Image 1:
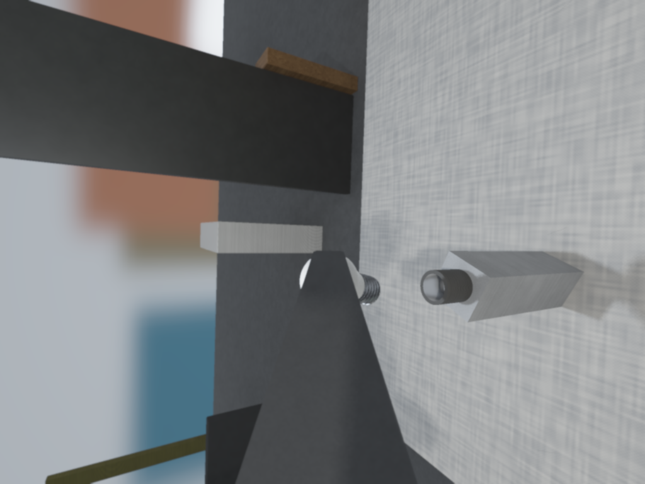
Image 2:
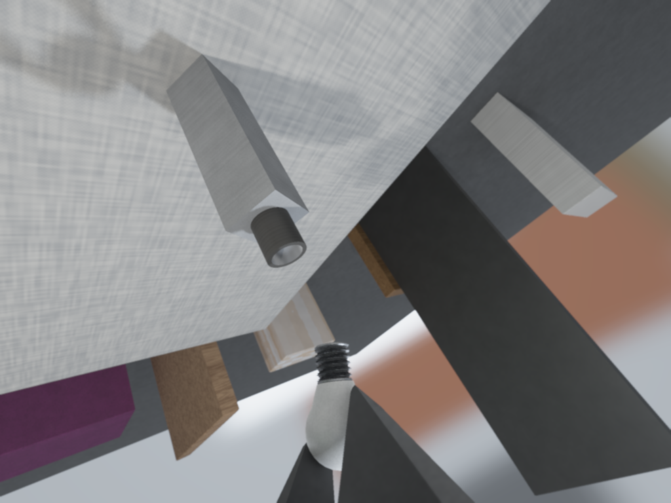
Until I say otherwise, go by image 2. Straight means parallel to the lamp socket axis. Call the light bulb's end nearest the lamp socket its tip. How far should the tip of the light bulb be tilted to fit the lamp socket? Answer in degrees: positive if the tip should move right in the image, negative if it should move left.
-21.1°

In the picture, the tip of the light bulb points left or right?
right

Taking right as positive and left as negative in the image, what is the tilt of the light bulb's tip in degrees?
21.1°
